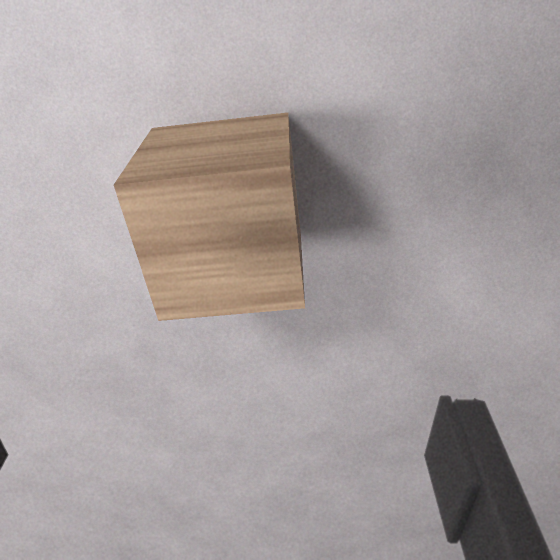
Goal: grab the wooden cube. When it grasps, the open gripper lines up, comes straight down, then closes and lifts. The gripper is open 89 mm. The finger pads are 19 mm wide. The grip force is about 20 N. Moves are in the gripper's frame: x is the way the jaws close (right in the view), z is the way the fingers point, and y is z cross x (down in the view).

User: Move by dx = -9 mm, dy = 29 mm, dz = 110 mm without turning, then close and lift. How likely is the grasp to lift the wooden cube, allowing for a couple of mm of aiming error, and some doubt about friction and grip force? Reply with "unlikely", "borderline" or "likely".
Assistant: likely

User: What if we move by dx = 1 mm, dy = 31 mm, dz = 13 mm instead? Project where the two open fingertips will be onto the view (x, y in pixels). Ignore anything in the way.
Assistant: (60, 462) and (402, 462)

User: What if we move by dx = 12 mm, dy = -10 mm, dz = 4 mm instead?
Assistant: (50, 377) and (496, 377)

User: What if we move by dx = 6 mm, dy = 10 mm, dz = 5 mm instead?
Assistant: (46, 436) and (445, 437)
